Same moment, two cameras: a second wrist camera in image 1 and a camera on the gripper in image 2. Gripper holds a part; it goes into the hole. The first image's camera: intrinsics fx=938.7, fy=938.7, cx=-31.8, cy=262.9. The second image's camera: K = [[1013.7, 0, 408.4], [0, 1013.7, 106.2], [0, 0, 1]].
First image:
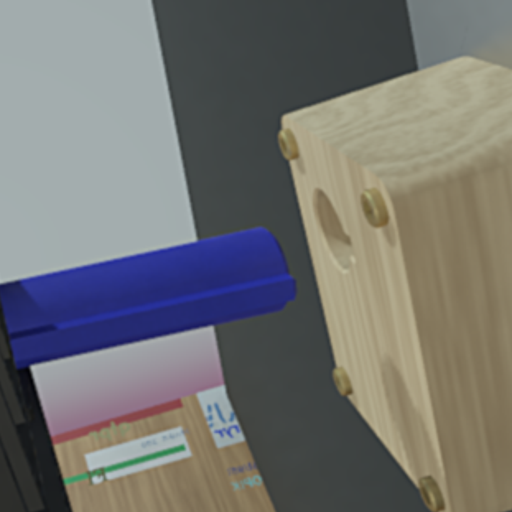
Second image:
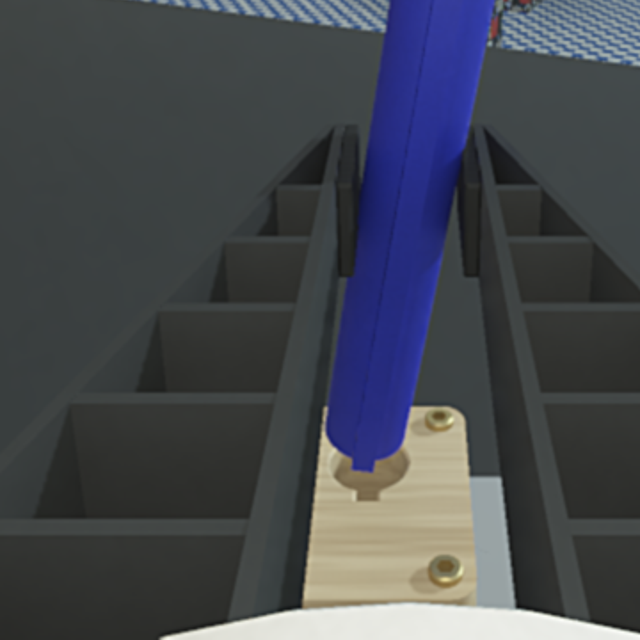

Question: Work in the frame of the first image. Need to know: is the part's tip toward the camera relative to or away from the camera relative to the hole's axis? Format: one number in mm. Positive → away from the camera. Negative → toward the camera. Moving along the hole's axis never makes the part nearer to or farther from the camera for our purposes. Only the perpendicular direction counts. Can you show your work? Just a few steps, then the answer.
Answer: The first image: tip at [273, 268], hole at [330, 230]
The second image: tip at [364, 432], hole at [368, 462]
Let g be the gap along the axis, d the offset away from the first image's camera, and s the offset downward in the first image
s ≈ 3.5 mm
In the first image it looks 11.2 mm out along the axis: 0.97 g + 0.24 d = 11.2
In the second image it looks 5.3 mm out along the axis: 0.77 g + 0.6 d - 0.24 s = 5.3
Solving: g = 13.2 mm, d = -6.7 mm
Answer: -6.7
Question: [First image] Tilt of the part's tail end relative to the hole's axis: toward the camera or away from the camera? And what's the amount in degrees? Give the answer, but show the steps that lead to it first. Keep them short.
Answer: If it were straight, the part would be seen about 80° from end-on
It's seen about 70° from end-on
Its tail end leans 80 - 70 = 10° toward the camera, so its tip points away from the camera
Answer: 10° toward
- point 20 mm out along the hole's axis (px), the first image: [226, 263]
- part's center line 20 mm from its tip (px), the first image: [167, 291]
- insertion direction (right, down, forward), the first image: [0.95, -0.30, -0.12]
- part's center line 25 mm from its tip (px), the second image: [382, 331]
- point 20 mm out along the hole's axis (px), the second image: [367, 379]
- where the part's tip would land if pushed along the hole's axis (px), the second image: [365, 488]
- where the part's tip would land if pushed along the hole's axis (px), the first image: [346, 246]
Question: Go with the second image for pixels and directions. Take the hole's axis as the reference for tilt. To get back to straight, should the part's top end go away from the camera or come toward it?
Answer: Away
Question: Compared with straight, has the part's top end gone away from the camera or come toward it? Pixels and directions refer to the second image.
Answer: Toward
